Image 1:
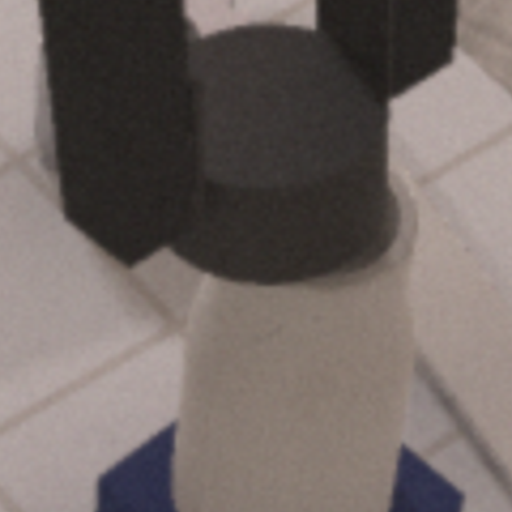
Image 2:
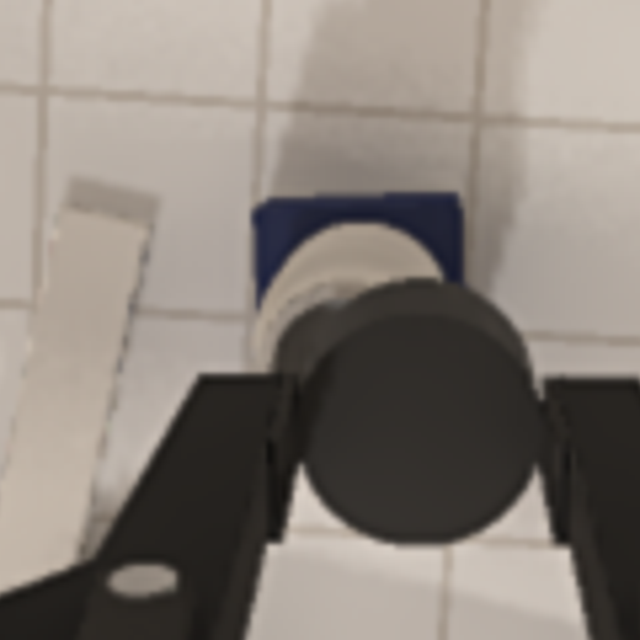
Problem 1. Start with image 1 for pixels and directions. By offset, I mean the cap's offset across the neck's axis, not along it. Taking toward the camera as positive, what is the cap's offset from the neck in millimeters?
6 mm
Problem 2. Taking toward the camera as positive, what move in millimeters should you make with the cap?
-6 mm
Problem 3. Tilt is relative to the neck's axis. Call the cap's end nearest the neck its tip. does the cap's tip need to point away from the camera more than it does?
yes
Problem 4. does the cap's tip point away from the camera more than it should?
no
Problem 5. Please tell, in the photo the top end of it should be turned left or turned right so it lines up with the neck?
right
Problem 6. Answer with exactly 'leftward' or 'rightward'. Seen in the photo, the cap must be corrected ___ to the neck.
rightward
